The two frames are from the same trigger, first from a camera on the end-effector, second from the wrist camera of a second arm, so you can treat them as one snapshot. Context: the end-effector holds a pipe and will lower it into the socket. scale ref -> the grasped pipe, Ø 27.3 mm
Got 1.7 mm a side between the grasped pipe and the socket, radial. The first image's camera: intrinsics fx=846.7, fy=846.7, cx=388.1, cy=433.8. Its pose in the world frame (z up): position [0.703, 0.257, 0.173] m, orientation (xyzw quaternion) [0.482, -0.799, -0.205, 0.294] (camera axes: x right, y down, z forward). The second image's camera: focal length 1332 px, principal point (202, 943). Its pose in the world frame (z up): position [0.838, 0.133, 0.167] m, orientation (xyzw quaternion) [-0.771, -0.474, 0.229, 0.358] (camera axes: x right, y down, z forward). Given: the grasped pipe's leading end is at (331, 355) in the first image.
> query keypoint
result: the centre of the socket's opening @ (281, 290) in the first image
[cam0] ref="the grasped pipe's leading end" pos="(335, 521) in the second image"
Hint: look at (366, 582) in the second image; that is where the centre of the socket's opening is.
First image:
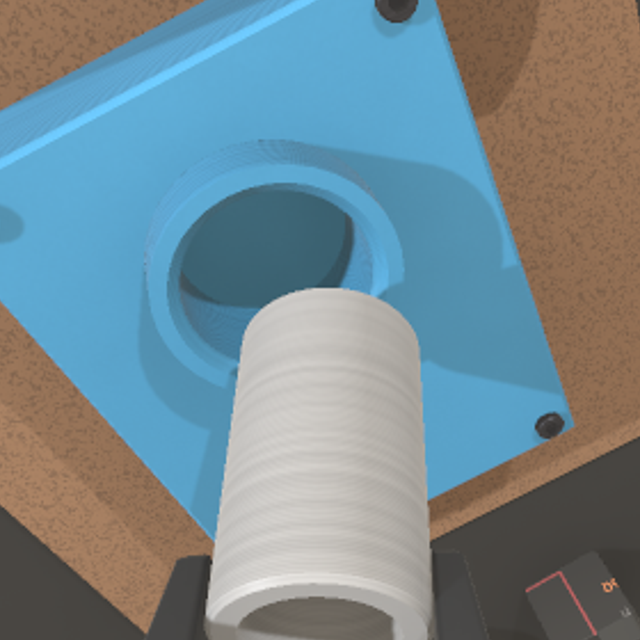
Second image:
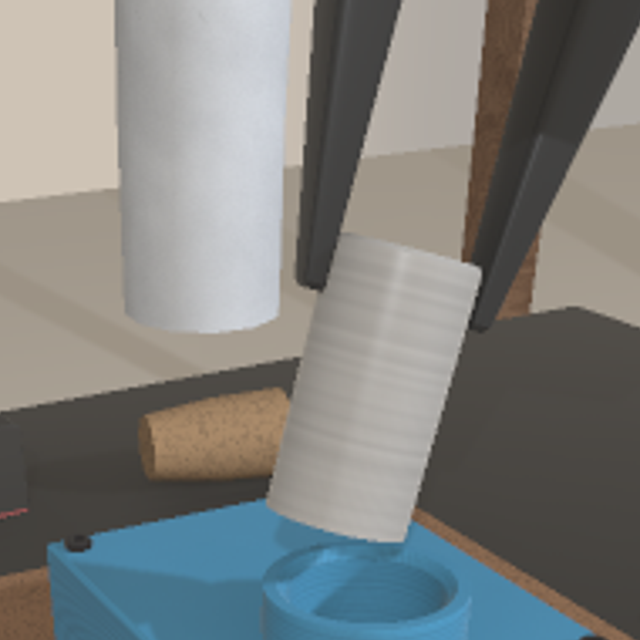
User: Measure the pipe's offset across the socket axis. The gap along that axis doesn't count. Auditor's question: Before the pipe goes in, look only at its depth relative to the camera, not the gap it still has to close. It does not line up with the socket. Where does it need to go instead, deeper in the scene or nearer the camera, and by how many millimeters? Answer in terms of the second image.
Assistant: Nearer the camera, 6 mm

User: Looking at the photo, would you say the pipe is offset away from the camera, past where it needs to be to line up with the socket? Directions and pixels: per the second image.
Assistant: Yes

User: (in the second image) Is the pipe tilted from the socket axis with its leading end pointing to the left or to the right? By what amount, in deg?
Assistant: Left, 12°

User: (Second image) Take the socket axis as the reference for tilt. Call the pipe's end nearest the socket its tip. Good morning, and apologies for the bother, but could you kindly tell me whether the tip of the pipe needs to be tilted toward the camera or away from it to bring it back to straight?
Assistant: Away
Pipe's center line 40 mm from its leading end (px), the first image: (322, 584)
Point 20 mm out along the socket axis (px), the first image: (307, 360)
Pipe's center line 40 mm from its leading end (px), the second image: (395, 294)
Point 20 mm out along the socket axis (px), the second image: (373, 479)
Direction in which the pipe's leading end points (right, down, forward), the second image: [-0.22, 0.86, 0.45]
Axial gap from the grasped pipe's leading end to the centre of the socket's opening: 10 mm
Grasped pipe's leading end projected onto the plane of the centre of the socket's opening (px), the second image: (332, 568)
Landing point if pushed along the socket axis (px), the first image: (318, 324)

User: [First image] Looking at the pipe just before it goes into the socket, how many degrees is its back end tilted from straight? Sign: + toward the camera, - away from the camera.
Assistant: -7°

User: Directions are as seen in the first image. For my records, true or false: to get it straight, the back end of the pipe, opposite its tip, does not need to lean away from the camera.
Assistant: True

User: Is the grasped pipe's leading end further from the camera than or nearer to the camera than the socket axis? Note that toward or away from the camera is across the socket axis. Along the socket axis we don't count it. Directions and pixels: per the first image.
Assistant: Further

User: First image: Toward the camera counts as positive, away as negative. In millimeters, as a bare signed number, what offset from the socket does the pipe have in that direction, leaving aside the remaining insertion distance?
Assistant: -8
